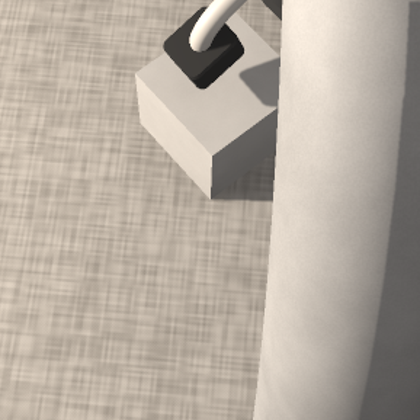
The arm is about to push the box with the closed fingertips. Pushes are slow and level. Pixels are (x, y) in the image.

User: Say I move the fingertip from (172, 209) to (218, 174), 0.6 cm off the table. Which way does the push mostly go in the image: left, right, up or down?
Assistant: right

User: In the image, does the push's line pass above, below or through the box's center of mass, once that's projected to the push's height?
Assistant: Below it

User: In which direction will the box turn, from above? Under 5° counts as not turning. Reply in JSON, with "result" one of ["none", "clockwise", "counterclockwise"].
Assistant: {"result": "counterclockwise"}
